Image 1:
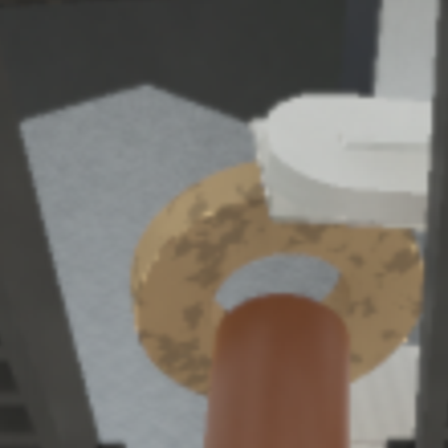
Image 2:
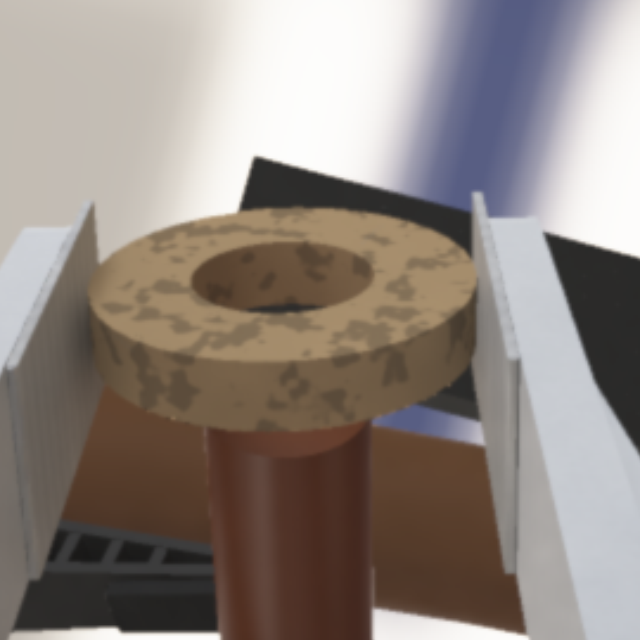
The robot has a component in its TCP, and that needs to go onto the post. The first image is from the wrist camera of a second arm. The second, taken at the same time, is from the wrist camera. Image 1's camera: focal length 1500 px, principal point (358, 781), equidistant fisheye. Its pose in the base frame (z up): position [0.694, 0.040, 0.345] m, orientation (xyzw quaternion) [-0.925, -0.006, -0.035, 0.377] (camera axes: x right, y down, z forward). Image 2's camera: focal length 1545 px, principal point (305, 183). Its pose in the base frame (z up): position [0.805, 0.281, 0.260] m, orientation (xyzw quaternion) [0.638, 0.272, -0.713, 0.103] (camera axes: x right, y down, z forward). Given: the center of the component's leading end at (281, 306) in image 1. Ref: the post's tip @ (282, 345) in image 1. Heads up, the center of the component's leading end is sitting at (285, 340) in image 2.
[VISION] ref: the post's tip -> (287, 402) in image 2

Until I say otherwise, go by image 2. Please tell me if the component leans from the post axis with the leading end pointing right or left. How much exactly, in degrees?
0.2 degrees right
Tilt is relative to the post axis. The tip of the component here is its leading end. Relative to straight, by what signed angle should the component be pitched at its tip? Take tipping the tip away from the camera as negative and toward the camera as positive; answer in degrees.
-10.3°
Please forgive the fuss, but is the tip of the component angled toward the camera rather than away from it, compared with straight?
Yes
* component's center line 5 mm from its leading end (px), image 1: (275, 278)
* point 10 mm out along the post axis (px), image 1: (285, 288)
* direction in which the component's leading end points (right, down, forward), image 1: [0.17, 0.87, -0.47]
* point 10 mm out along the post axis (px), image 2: (283, 312)
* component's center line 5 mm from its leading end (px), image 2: (282, 289)
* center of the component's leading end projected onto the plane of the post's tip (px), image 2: (287, 400)
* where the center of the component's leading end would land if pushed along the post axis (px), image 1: (279, 344)
